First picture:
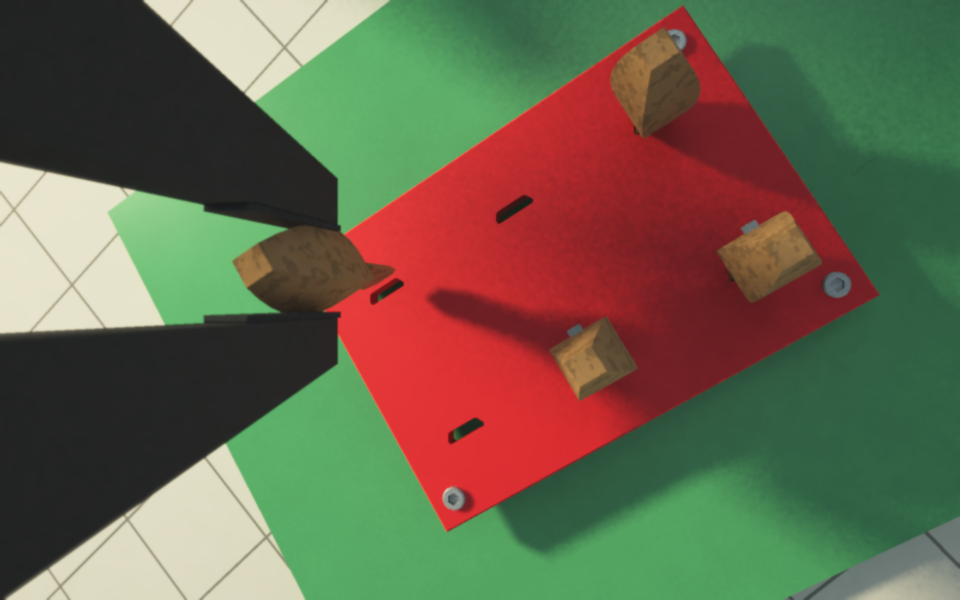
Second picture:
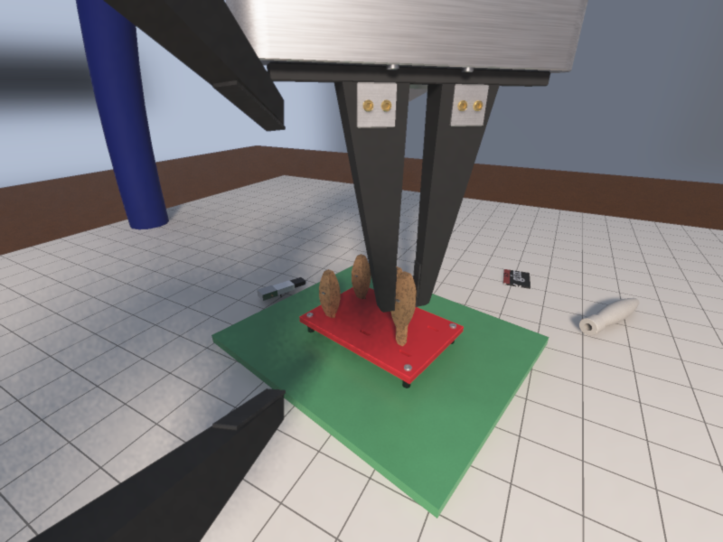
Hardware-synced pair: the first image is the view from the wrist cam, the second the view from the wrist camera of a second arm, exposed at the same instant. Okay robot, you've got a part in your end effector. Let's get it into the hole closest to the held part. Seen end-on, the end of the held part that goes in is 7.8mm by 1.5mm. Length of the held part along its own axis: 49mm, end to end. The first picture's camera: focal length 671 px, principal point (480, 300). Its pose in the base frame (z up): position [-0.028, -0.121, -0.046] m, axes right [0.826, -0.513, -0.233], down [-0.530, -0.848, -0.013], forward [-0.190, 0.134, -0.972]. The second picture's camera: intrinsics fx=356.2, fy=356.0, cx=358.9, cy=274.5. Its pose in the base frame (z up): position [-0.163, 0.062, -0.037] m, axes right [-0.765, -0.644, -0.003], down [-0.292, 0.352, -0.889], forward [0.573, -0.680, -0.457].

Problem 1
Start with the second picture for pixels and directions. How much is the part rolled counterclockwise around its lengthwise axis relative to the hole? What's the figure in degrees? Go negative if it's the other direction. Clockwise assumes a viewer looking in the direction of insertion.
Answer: 0
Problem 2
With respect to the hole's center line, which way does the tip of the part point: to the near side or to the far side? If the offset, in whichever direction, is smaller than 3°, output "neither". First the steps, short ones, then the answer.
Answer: If it were straight, the part would be seen about 52° from end-on
It's seen about 53° from end-on
Its back end leans 53 - 52 = 1° to the far side, so its tip points to the near side
Final answer: neither
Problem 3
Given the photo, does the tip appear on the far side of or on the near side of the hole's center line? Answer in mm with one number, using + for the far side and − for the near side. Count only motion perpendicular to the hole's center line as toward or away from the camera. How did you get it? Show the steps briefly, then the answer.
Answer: The second picture: tip at (400, 344), hole at (404, 353)
The first picture: tip at (384, 277), hole at (385, 290)
Let g be the gap along the axis, d the offset away from the second picture's camera, and s the offset to the right in the second picture
s ≈ -3.2 mm
In the second picture it looks 4.9 mm out along the axis: 0.77 g + 0.63 d + 0.01 s = 4.9
In the first picture it looks 0.5 mm out along the axis: 0.37 g - 0.86 d + 0.35 s = 0.5
Solving: g = 5.9 mm, d = 0.6 mm
Final answer: 0.6
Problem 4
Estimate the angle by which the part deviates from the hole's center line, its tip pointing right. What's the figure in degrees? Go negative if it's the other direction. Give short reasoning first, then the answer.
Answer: Tip at (400, 344)
30 mm back along its center line: (403, 303)
If it were straight, that would be at (402, 303)
The difference has a component of 0.4 px right
At about 1.74 px/mm, that's 0.4 / 1.74 = 0.2 mm
Its back end leans asin(0.2 / 30) = 0° that way
Final answer: 0
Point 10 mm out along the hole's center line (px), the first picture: (367, 289)
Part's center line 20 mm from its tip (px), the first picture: (343, 273)
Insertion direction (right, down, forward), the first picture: [0.23, 0.01, 0.97]
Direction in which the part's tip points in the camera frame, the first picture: [0.23, 0.00, 0.97]
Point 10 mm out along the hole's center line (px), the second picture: (405, 340)
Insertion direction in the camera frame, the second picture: [0.00, 0.89, 0.46]
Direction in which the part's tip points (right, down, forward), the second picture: [-0.01, 0.89, 0.45]
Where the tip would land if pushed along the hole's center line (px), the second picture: (399, 352)
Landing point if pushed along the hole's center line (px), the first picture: (394, 278)
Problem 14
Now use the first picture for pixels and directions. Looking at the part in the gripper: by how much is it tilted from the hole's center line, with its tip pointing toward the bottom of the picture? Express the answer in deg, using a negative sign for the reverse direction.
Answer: -1
